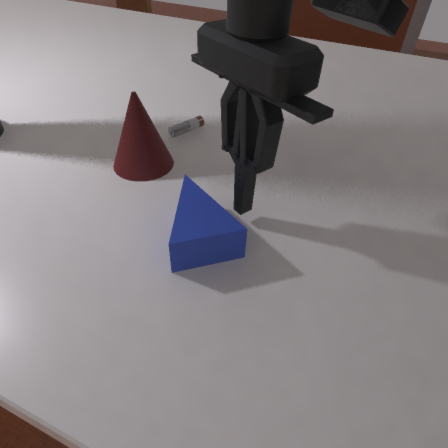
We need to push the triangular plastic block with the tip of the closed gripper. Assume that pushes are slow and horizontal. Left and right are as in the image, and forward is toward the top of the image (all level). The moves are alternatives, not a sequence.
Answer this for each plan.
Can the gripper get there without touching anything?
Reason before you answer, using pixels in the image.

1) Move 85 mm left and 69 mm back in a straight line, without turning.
Path of the gripper's tip: (242, 209) to (143, 261)
Height above the table: 12 mm to 12 mm
After 24 mm, a finger hits the triangular plastic block at (214, 200).
Answer: No.

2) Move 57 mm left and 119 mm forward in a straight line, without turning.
Path of the gripper's tip: (242, 209) to (191, 144)
Height above the table: 12 mm to 12 mm
Nothing is in the way.
Answer: Yes.

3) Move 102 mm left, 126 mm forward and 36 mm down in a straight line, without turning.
Path of the gripper's tip: (242, 209) to (158, 164)
Height above the table: 12 mm to -23 mm
After 58 mm, a finger hits the table at (202, 193).
Answer: No.
